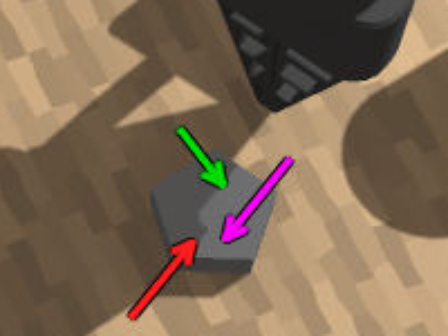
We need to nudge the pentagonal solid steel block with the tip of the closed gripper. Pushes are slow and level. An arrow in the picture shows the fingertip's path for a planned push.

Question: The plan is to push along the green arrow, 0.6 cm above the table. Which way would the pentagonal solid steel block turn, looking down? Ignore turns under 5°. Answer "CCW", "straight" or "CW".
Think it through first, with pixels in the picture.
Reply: The push goes from (180, 130) to (222, 183).
In the picture, it goes mostly down.
The center of mass is at (212, 215).
The push's line passes right of the center of mass.
Pushing down, right of the center of mass, turns it clockwise.
Answer: CW
